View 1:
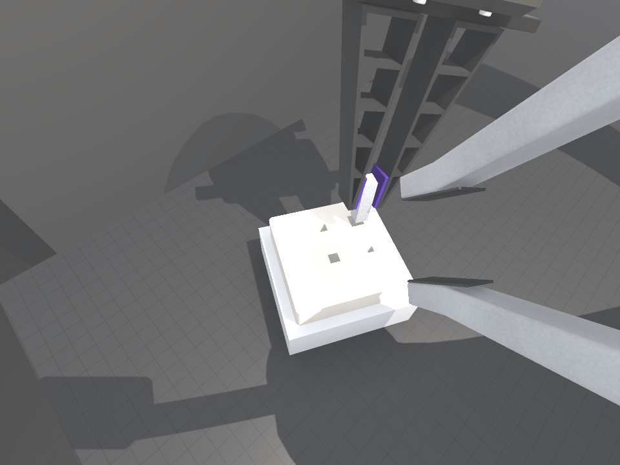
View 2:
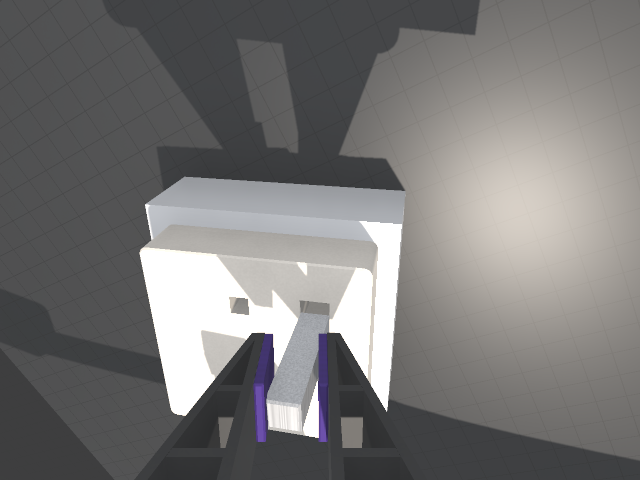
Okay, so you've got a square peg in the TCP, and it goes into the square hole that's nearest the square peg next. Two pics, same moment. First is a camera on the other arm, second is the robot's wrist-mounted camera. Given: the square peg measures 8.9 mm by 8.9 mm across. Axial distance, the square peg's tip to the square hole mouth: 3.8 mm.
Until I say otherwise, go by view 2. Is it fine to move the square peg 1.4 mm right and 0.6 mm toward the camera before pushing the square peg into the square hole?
Not yet. That move goes the wrong way. Move the square peg 1.4 mm left and 0.6 mm toward the camera. Then slide it straight in.
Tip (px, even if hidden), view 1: (358, 217)
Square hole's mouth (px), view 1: (355, 220)
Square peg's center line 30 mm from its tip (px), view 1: (366, 187)
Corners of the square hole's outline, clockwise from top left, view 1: (347, 216), (359, 213), (364, 223), (352, 226)
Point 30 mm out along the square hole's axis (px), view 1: (362, 190)
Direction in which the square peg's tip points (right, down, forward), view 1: [-0.04, 0.58, 0.81]
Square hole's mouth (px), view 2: (314, 314)
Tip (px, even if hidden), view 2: (315, 324)
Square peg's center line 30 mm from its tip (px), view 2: (291, 394)
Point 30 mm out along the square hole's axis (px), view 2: (290, 380)
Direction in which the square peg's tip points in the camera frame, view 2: [0.20, -0.44, 0.88]
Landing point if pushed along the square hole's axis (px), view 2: (318, 317)
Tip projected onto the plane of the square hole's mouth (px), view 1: (357, 220)
